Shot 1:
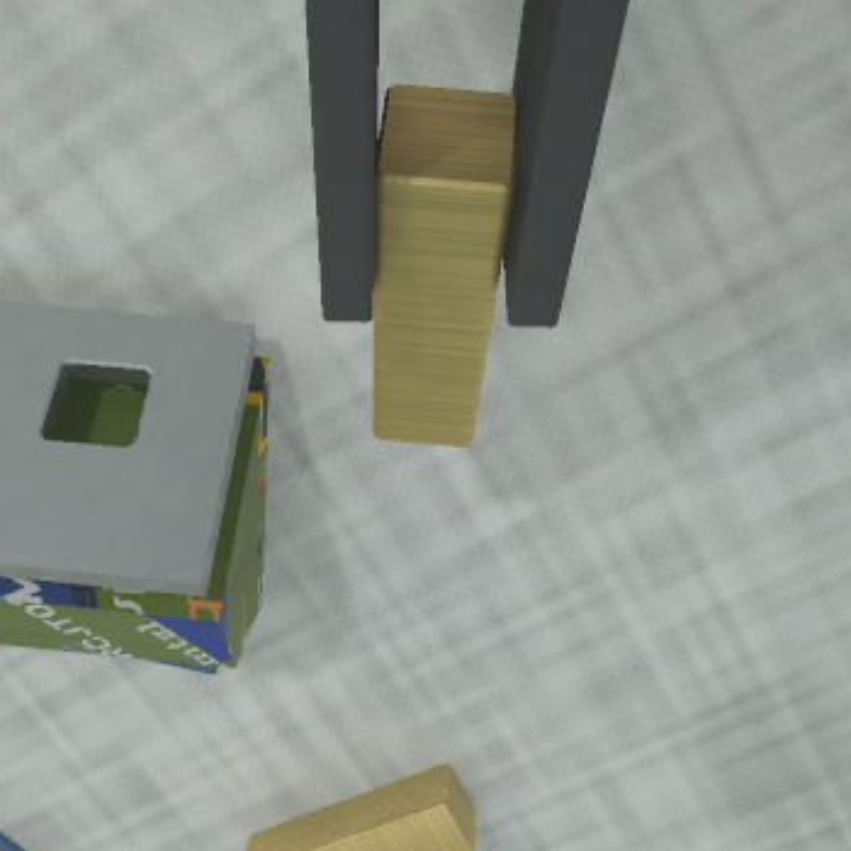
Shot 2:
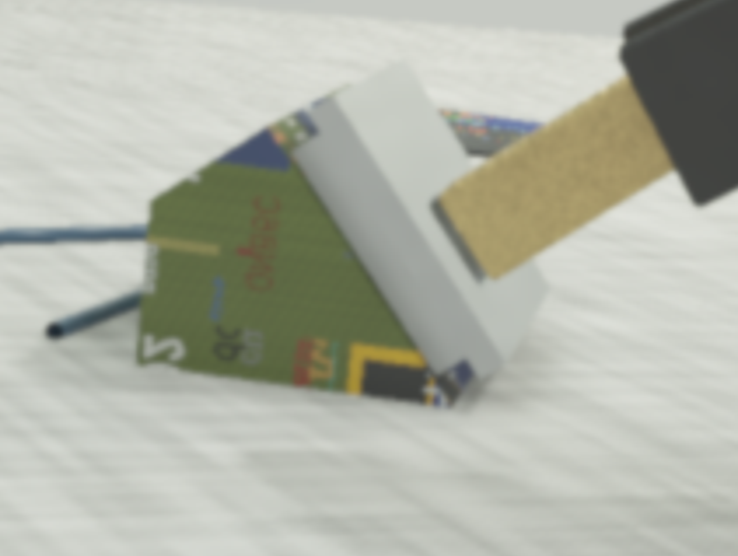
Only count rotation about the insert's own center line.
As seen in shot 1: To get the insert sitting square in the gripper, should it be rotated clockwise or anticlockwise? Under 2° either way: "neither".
Anticlockwise
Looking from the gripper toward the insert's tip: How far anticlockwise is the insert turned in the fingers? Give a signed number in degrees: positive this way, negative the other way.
-5
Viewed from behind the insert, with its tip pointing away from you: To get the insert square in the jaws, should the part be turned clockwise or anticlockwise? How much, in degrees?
Anticlockwise, 5°
